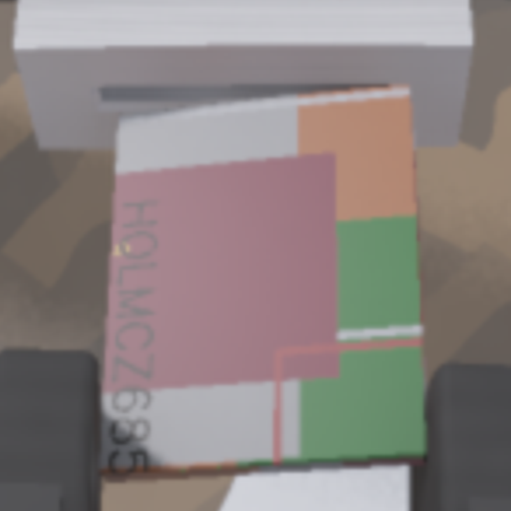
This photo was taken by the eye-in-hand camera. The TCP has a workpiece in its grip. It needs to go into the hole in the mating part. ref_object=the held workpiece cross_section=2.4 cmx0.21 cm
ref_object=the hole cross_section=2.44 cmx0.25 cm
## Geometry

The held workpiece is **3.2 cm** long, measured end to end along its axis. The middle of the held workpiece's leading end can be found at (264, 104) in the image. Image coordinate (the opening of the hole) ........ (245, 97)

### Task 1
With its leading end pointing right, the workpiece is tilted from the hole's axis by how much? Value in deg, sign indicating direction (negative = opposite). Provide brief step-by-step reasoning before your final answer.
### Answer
Leading end at (264, 104)
30 mm back along its center line: (262, 444)
If it were straight, that would be at (262, 444)
The difference has a component of 0.0 px right
At about 13.68 px/mm, that's 0.0 / 13.68 = 0.0 mm
Its rear end leans asin(0.0 / 30) = 0° that way
Answer: 0
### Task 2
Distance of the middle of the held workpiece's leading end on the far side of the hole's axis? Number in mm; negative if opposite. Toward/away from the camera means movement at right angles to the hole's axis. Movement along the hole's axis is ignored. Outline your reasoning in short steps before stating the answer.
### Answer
Leading end at (264, 104), hole at (245, 97)
Gap along the axis ≈ 2.5 mm
Pushed straight in, it lands at (264, 79)
Its miss has a component of 18.3 px to the near side
Scale that way ≈ 6.91 px/mm
Offset = 18.3 / 6.91 = 2.6 mm
Answer: -2.6
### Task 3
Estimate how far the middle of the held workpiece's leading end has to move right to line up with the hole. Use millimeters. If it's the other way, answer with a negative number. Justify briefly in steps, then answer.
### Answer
Leading end at (264, 104), hole at (245, 97)
Gap along the axis ≈ 2.5 mm
Pushed straight in, it lands at (264, 79)
Its miss has a component of 19.3 px right
Scale that way ≈ 12.03 px/mm
Offset = 19.3 / 12.03 = 1.6 mm
Answer: -1.6
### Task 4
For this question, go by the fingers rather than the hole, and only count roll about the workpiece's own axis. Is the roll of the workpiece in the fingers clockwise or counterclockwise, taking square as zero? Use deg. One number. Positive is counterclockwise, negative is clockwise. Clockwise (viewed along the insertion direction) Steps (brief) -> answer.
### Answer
Across its leading end, its midline runs from (122, 119) to (410, 90)
Square in the fingers, that would run from (117, 100) to (410, 110)
So it's rolled about 14° counterclockwise
Answer: 14
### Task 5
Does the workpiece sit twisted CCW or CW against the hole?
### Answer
It sits twisted 10° CCW.
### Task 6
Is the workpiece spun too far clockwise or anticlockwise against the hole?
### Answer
anticlockwise
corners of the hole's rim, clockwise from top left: (98, 91), (391, 89), (389, 106), (101, 108)
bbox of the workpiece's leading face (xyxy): [119, 83, 412, 126]
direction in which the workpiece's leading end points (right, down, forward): [0.04, -0.92, 0.38]
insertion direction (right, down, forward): [0.04, -0.92, 0.38]
